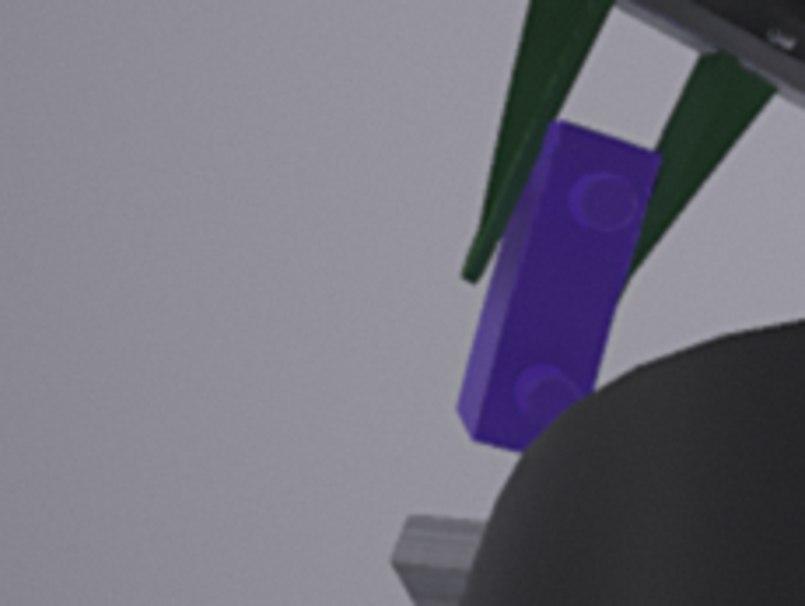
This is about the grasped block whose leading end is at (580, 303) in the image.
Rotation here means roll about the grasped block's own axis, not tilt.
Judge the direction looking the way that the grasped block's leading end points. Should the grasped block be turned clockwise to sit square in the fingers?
no
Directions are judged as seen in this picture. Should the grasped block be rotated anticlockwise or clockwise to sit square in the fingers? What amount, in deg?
clockwise, 8 degrees
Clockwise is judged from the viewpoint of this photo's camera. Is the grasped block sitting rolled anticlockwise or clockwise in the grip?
anticlockwise
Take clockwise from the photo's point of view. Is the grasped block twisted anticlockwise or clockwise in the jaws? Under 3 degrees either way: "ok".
anticlockwise
